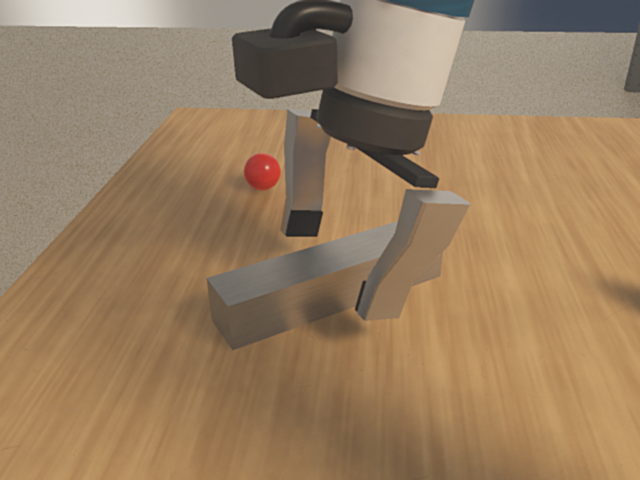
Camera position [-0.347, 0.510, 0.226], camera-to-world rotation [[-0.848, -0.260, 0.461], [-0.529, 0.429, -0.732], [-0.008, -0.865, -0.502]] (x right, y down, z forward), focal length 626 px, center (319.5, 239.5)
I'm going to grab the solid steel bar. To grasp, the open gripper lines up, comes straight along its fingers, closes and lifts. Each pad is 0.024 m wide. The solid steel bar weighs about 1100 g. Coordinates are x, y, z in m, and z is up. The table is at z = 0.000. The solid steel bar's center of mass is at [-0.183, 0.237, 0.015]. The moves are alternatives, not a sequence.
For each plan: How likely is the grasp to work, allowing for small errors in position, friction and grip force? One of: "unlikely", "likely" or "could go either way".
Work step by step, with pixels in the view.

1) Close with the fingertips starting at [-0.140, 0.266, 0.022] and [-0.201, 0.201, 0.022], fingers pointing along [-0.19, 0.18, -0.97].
Open fingertips: [246, 270] and [386, 250]
Their height above the table: 0.022 m
Way in: a finger hits the solid steel bar at [393, 227].
Answer: unlikely

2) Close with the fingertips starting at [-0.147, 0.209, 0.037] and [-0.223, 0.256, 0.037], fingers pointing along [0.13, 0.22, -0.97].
Open fingertips: [306, 213] and [377, 281]
Their height above the table: 0.037 m
Way in: clear.
Between the pads: nothing. They close 0.004 m short of it.
Answer: unlikely

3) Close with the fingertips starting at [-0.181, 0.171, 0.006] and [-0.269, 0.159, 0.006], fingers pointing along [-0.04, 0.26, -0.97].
Open fingertips: [378, 243] and [508, 270]
Their height above the table: 0.006 m
Way in: clear.
The fingers overlap it by 0.024 m from their tips.
They meet a corner or a slope.
That's too steep for friction to hold.
Answer: unlikely
